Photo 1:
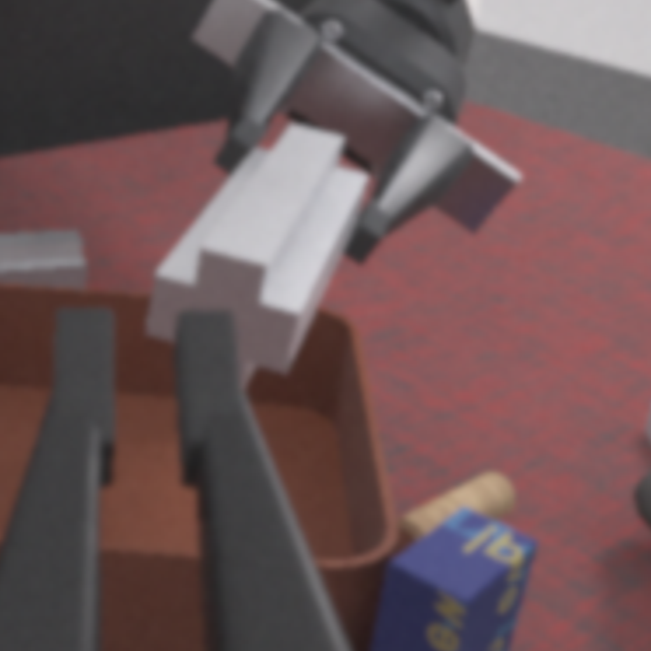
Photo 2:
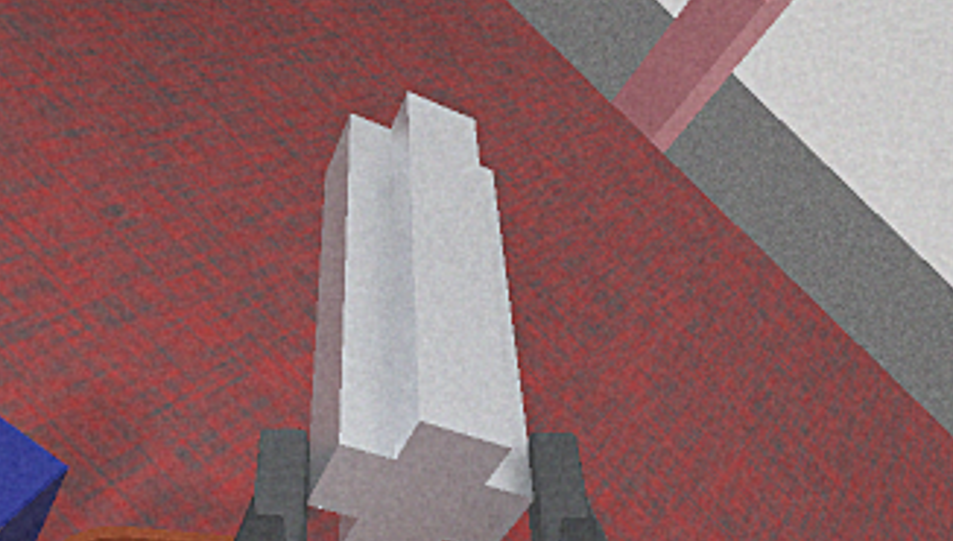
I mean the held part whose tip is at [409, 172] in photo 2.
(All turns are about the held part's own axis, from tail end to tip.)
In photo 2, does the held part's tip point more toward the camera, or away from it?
away

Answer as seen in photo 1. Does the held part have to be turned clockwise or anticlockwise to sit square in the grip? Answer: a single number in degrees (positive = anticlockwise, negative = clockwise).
-22

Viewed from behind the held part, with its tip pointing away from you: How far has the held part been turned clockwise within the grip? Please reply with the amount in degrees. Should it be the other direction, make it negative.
+22

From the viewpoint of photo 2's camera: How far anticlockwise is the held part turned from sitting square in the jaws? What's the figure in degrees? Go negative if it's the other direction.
-22

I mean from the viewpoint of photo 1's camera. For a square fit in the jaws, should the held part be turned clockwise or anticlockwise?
clockwise
